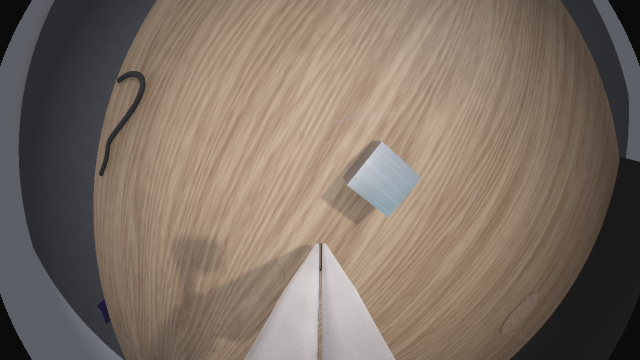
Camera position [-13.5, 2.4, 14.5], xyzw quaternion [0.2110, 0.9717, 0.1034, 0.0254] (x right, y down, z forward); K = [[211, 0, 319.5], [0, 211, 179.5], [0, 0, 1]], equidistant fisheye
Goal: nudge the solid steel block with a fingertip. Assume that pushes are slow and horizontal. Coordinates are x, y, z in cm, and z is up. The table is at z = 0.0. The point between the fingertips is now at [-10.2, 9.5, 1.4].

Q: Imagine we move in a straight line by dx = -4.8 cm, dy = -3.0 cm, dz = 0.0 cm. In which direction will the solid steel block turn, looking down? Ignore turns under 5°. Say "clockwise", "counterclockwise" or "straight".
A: clockwise

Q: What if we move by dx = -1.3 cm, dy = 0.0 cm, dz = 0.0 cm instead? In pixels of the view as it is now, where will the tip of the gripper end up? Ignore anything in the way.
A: [338, 242]

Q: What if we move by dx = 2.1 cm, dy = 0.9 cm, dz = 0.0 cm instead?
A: [300, 267]

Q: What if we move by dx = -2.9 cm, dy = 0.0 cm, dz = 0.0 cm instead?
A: [358, 233]

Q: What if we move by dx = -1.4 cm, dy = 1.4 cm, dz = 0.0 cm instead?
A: [346, 256]
